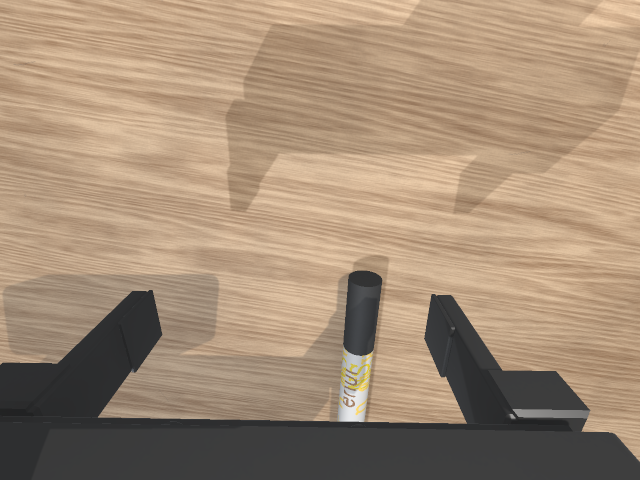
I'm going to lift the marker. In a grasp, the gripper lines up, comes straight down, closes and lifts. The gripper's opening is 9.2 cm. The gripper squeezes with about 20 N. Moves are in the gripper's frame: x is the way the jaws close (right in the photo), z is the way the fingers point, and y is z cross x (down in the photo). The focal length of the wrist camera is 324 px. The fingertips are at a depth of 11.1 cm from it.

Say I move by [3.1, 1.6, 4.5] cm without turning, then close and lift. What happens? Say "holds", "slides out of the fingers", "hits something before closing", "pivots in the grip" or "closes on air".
holds
